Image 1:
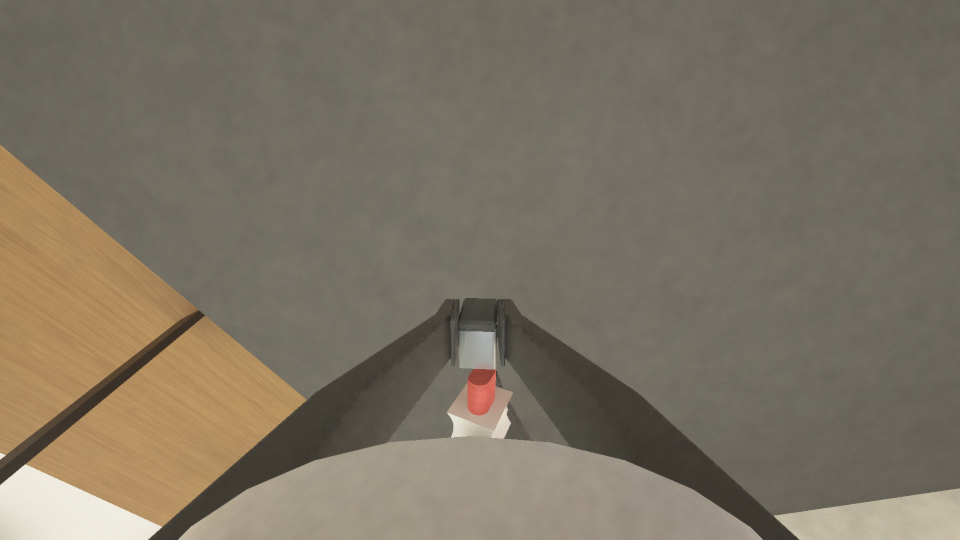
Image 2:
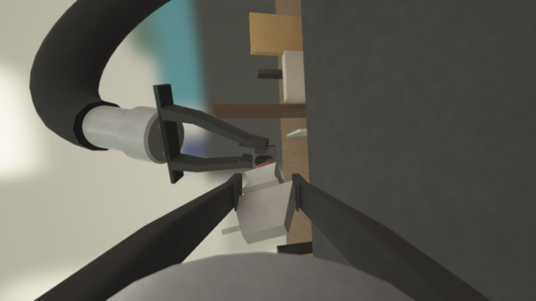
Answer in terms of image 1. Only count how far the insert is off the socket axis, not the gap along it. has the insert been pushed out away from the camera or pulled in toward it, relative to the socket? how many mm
pushed out away from the camera, 1.4 mm

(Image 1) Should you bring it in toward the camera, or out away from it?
In toward the camera

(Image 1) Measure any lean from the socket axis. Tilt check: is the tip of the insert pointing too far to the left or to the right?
right

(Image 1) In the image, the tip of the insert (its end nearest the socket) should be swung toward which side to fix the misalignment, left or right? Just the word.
left

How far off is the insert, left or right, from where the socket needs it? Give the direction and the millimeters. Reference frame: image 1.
1.1 mm right

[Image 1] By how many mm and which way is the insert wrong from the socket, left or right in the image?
1.1 mm right

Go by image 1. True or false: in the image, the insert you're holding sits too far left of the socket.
False
